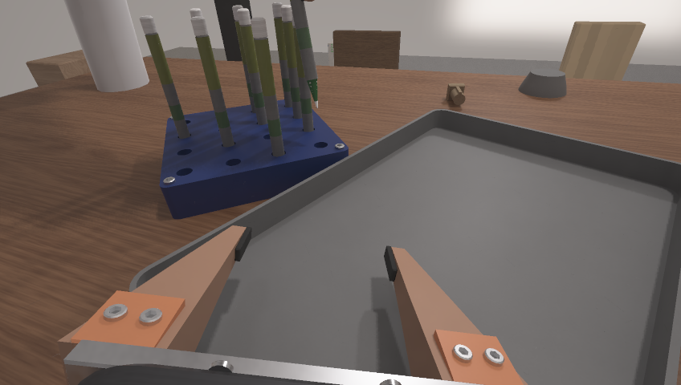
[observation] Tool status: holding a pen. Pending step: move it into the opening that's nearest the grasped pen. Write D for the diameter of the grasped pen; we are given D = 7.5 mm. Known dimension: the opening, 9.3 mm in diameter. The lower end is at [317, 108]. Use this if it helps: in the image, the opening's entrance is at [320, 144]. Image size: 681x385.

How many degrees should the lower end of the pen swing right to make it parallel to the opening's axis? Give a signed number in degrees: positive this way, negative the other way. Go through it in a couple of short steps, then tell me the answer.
Lower end at [317, 108]
50 mm back along its center line: [300, 17]
If it were straight, that would be at [310, 16]
The difference has a component of 10.7 px left
At about 1.83 px/mm, that's 10.7 / 1.83 = 5.8 mm
Its top leans asin(5.8 / 50) = 7° that way, so its lower end points right
So: -7

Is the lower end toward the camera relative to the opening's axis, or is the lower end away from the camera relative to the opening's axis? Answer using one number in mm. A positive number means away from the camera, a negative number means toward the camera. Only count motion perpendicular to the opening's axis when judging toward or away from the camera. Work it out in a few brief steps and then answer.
Lower end at [317, 108], opening at [320, 144]
Gap along the axis ≈ 25.5 mm
Pushed straight in, it lands at [320, 145]
Its miss has a component of 0.8 px toward the camera
Scale that way ≈ 0.65 px/mm
Offset = 0.8 / 0.65 = 1.2 mm
So: -1.2

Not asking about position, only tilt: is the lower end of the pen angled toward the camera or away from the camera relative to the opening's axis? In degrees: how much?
13° toward

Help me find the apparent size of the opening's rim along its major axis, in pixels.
14

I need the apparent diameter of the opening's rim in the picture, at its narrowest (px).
6

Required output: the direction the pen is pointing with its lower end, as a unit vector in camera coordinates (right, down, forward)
[0.17, 0.91, 0.38]

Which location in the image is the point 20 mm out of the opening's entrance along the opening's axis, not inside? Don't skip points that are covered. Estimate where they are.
[318, 115]

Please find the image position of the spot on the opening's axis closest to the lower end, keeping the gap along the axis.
[318, 107]
